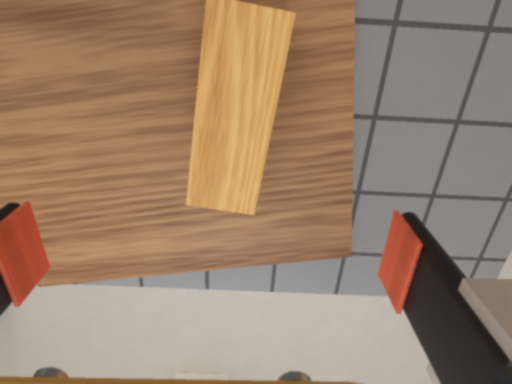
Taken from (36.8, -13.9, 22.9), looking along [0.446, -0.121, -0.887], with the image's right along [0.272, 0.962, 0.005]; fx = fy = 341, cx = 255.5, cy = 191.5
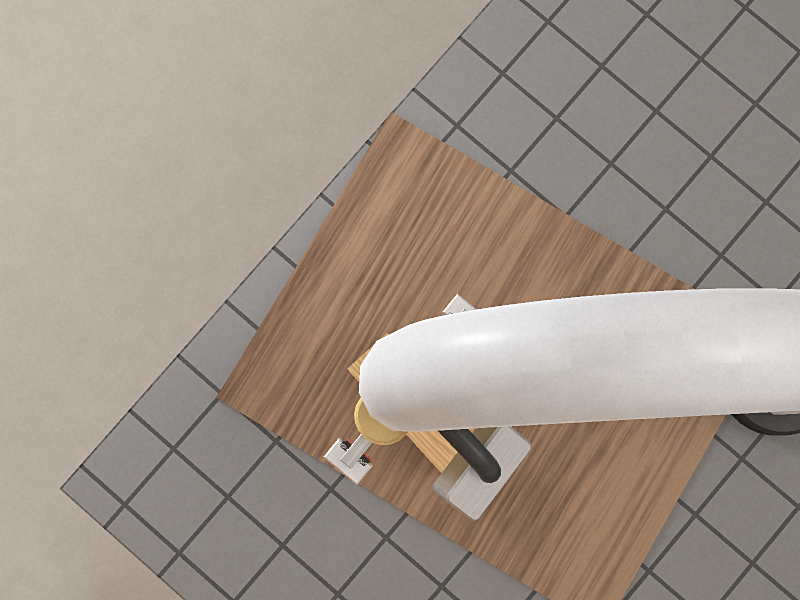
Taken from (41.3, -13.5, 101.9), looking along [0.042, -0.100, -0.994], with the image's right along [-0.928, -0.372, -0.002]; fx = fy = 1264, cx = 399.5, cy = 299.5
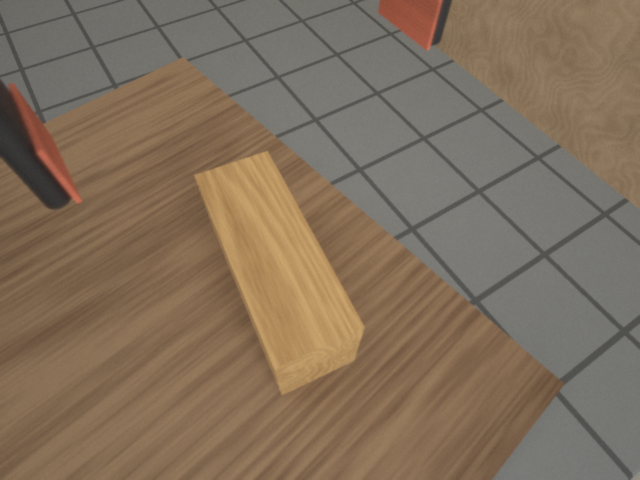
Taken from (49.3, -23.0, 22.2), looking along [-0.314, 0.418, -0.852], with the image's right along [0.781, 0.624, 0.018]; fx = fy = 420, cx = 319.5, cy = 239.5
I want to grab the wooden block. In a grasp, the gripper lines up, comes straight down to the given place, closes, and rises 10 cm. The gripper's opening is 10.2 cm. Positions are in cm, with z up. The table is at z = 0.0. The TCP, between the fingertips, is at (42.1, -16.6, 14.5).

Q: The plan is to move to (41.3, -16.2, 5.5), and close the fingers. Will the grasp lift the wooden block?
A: No.

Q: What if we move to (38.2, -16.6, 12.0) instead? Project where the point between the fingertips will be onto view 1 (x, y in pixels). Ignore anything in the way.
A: (183, 92)

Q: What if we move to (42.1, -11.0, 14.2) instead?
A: (400, 188)
